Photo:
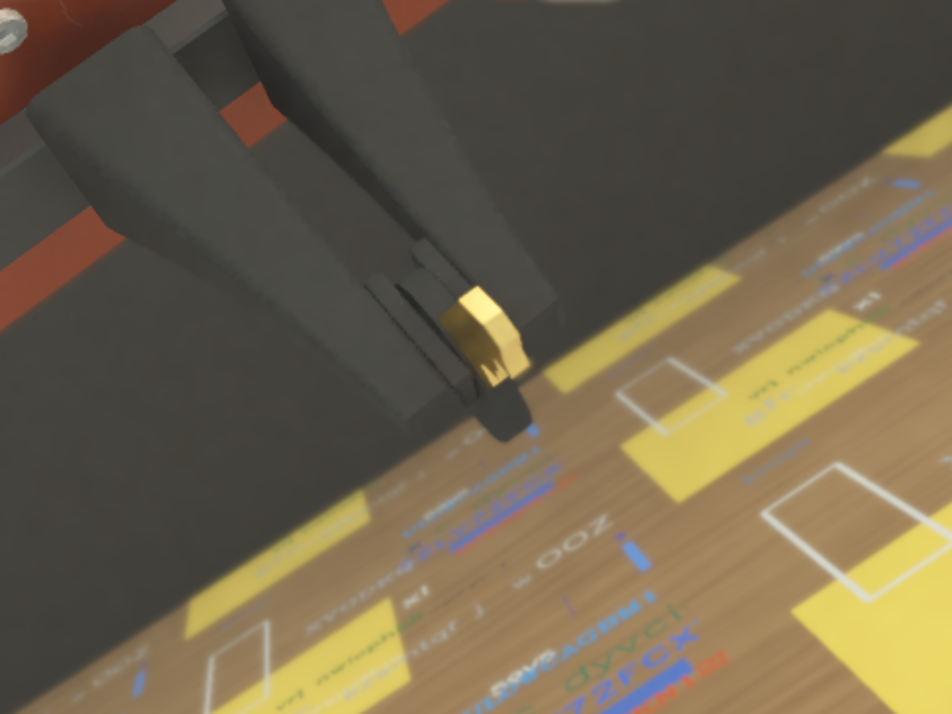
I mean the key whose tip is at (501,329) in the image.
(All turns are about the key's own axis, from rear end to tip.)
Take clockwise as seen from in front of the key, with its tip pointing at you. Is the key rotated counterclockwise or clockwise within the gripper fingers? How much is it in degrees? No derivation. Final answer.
3° clockwise
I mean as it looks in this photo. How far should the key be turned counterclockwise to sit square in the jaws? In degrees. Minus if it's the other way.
3
